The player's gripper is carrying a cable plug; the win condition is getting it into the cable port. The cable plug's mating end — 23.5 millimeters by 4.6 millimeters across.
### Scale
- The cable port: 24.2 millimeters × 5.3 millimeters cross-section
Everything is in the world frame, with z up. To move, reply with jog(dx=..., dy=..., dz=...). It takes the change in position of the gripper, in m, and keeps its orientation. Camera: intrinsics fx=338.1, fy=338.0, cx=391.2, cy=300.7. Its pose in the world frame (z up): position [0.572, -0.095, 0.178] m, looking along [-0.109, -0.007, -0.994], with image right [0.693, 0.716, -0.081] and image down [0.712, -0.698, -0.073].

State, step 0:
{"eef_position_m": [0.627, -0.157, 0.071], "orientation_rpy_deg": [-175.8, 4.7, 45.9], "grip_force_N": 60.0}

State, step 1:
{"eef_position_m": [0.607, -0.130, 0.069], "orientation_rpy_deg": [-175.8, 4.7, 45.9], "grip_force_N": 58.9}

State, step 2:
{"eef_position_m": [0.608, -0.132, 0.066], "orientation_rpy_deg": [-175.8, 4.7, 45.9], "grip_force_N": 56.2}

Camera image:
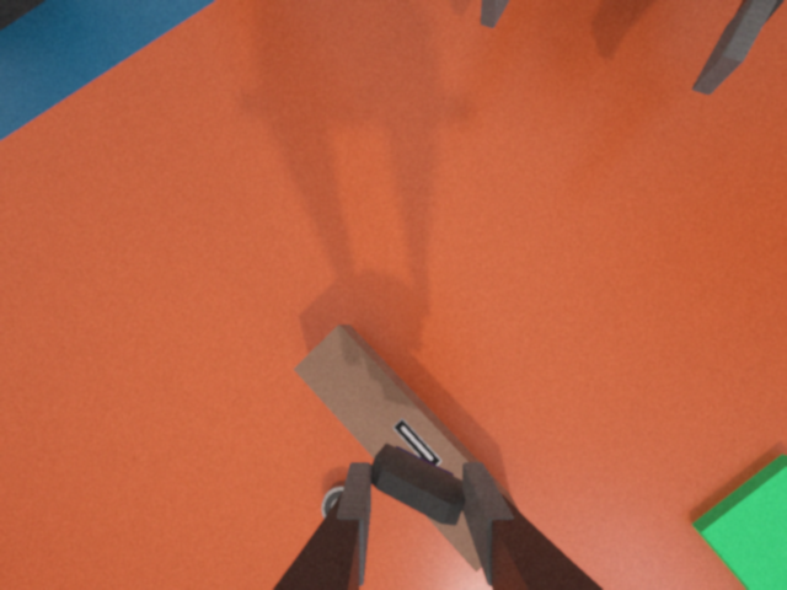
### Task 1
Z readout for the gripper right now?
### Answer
0.066
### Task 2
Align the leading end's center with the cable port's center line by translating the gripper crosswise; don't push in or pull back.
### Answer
jog(dx=-0.002, dy=-0.001, dz=0.000)
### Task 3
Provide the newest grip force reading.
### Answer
56.2 N
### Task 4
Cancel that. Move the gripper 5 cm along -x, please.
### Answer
jog(dx=-0.050, dy=0.000, dz=0.000)
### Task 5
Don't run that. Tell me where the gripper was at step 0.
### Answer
[0.627, -0.157, 0.071]
